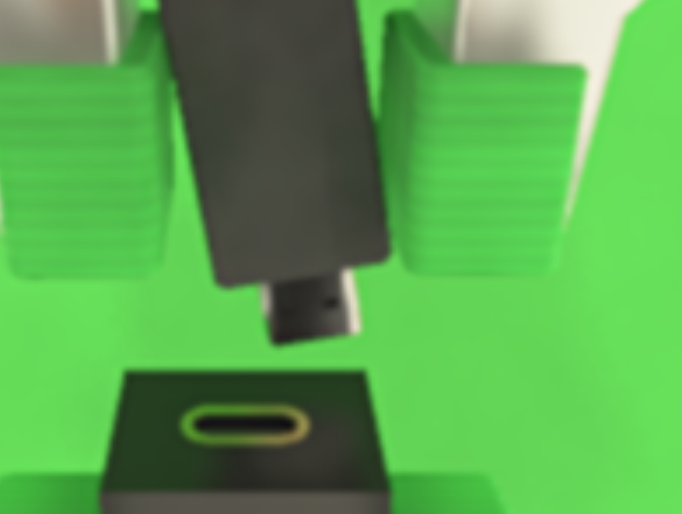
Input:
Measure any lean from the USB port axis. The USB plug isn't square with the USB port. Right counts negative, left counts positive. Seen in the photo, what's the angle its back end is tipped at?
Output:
11°
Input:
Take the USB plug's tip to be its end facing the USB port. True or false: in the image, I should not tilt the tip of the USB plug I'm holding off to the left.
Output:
False
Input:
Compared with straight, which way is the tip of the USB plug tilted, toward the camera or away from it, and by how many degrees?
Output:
Toward the camera, 7°
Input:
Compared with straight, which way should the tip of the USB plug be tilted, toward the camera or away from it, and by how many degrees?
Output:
Away from the camera, 7°
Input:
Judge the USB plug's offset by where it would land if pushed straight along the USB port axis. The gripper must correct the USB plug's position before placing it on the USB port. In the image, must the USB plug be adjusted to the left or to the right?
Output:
To the left
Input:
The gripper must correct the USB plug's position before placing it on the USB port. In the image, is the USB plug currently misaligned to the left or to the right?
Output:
To the right
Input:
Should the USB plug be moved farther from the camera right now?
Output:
No
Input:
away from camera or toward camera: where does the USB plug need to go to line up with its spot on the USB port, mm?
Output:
toward camera, 7 mm
